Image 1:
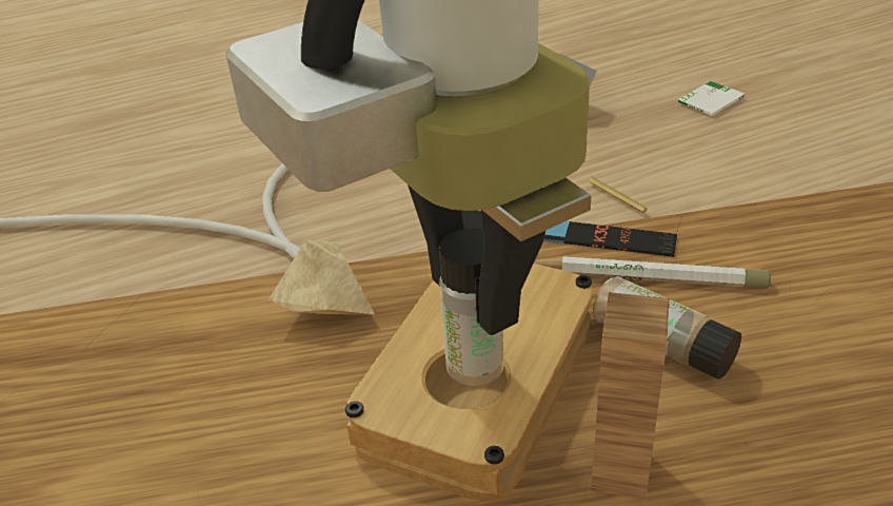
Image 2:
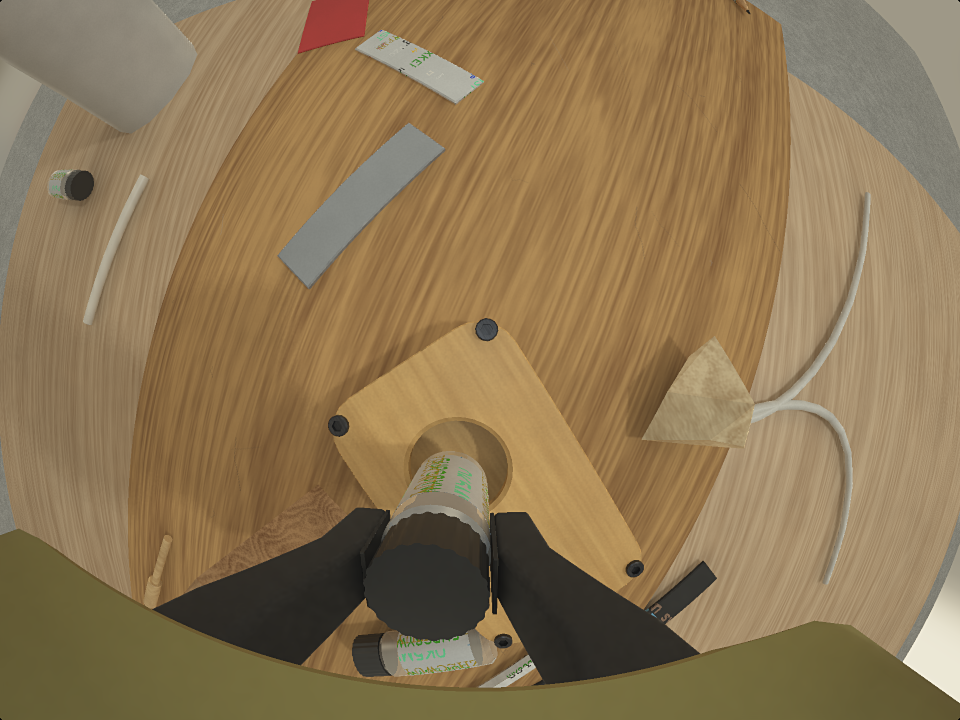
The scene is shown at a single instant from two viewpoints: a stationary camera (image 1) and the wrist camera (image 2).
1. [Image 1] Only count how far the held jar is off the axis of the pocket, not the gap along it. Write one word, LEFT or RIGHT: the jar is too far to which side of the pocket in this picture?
RIGHT
